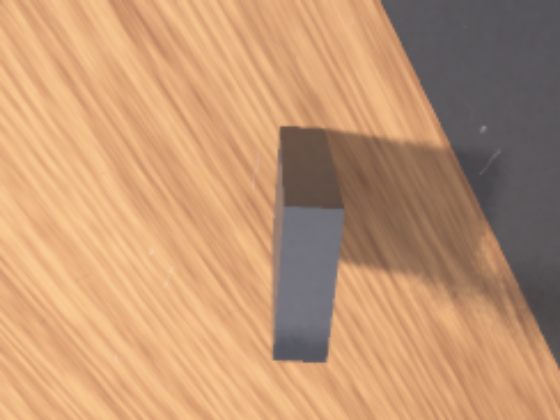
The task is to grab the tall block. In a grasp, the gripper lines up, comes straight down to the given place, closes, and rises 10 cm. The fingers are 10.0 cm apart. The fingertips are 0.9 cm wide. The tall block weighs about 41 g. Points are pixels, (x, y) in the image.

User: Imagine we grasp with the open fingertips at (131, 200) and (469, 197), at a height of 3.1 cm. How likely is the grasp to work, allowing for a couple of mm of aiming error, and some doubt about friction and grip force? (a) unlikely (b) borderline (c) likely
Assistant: c
